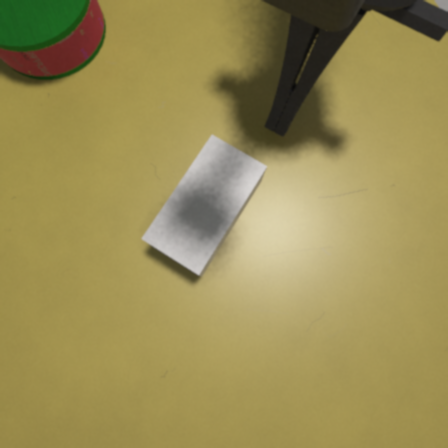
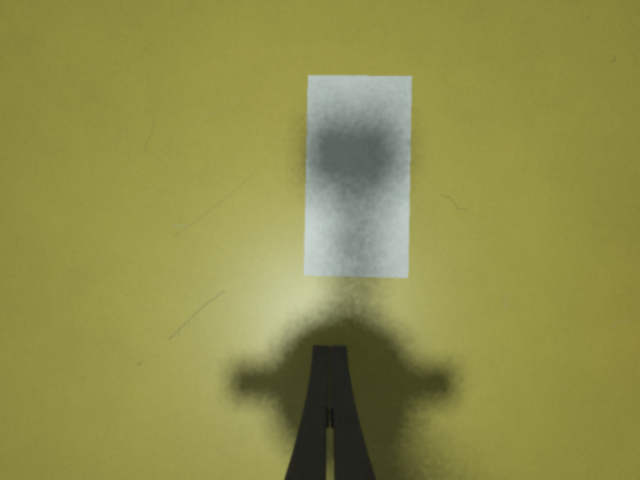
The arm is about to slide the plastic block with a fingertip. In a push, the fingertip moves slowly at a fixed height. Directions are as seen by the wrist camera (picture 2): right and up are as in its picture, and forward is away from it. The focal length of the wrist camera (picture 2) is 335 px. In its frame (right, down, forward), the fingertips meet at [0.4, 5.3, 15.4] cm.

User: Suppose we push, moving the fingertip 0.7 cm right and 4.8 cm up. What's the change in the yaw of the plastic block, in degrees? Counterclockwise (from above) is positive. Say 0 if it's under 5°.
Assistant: 0
